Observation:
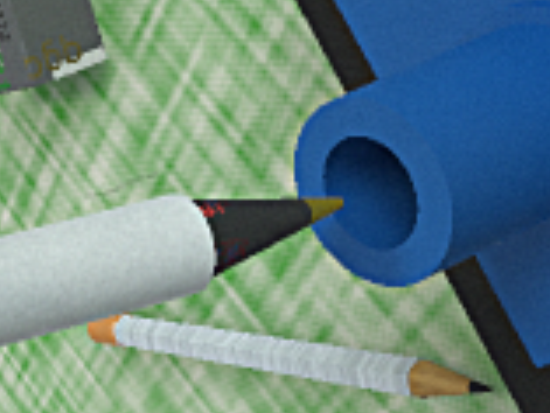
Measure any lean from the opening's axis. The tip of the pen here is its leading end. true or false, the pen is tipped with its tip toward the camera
true
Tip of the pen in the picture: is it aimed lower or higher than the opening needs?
lower
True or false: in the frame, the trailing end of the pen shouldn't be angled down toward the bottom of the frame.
False
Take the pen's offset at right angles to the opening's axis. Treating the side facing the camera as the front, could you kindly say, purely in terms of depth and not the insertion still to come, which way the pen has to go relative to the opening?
Toward the back
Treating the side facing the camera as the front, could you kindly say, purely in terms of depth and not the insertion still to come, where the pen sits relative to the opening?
In front of it
